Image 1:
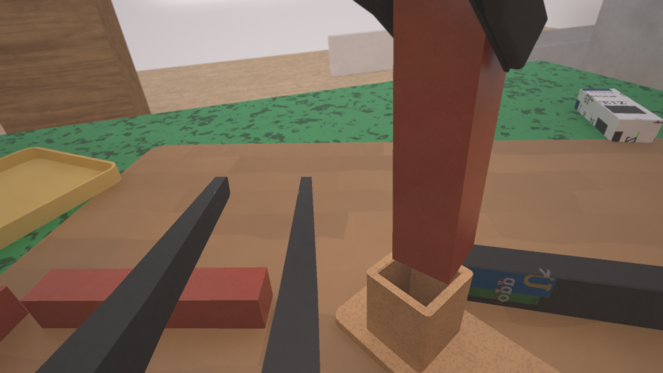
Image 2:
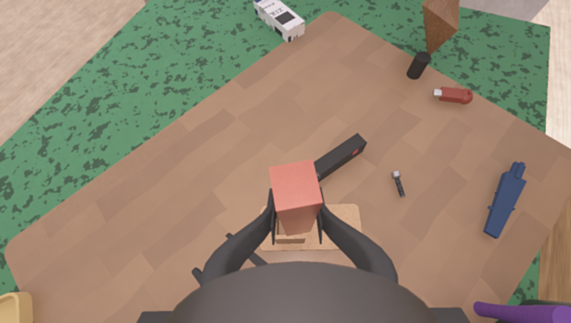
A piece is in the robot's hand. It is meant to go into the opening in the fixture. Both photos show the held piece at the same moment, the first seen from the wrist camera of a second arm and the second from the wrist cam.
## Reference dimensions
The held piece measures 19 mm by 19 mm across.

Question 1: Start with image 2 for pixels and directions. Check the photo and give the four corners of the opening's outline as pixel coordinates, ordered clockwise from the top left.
[276, 210], [300, 209], [301, 234], [276, 234]
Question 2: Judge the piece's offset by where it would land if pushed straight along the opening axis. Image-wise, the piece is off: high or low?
Low
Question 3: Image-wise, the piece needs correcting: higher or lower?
Higher
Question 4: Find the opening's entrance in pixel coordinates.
[288, 221]
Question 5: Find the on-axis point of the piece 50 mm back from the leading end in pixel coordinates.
[295, 210]
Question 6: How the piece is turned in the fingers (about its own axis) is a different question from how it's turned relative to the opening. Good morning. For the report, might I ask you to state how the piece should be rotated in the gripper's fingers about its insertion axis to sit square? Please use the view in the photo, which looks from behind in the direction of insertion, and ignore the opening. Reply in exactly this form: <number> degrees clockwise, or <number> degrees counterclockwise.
9 degrees clockwise
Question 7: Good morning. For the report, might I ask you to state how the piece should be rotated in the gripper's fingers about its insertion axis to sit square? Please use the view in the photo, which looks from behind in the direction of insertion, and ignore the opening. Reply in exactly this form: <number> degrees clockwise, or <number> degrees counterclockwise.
9 degrees clockwise
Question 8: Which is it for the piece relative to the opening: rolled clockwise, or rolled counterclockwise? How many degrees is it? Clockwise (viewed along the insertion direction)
Counterclockwise, 9 degrees
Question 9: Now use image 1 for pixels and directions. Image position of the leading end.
[433, 252]
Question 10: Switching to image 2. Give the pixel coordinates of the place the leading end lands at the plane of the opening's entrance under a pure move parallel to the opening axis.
[296, 226]
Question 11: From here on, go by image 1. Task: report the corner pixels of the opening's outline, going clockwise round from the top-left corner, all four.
[377, 272], [413, 244], [461, 272], [426, 305]
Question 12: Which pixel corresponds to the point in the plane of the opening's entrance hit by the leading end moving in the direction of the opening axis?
[428, 287]
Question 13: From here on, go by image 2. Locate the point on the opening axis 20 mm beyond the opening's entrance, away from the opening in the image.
[288, 216]
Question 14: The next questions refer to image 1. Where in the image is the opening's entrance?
[419, 272]
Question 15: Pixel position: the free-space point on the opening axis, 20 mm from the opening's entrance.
[424, 230]
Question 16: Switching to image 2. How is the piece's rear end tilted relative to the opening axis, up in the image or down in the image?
Down
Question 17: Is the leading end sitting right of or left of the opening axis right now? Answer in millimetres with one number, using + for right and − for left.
6.6
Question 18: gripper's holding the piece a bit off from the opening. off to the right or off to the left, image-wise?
to the right
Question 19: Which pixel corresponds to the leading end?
[296, 222]
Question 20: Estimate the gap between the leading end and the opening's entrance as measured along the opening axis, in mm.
16.4 mm
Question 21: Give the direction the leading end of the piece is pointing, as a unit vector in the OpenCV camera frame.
[0.04, 0.36, 0.93]
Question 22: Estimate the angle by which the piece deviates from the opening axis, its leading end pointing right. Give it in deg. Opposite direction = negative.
0
